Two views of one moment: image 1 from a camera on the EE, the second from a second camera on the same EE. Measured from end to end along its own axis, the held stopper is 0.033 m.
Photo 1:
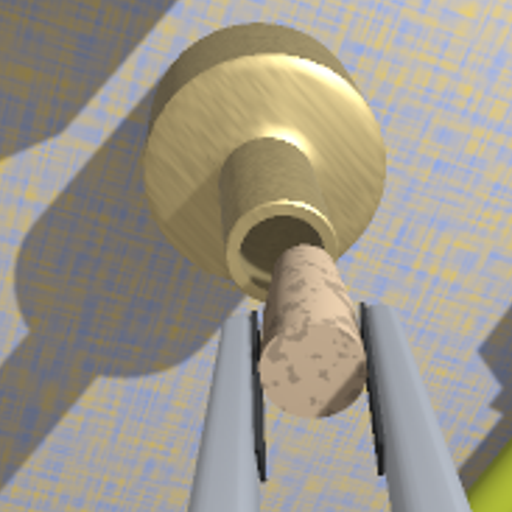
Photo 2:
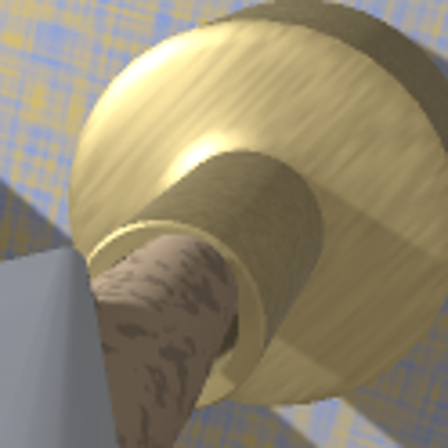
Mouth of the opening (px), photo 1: (281, 254)
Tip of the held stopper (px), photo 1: (304, 274)
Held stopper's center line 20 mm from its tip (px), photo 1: (309, 328)
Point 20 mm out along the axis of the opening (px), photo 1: (293, 311)
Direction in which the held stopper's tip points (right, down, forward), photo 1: [0.07, -0.37, 0.93]
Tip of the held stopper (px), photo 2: (183, 287)
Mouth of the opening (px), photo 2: (165, 318)
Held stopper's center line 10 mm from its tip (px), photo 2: (147, 331)
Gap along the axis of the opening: 2 mm
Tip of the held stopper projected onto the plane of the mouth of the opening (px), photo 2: (189, 280)
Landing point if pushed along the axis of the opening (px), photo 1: (303, 269)
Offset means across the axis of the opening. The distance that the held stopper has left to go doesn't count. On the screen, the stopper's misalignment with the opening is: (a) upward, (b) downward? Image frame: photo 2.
(a) upward
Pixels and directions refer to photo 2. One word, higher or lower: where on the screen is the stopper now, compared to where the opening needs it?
higher
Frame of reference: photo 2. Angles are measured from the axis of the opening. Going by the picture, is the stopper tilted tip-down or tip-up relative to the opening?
tip-up
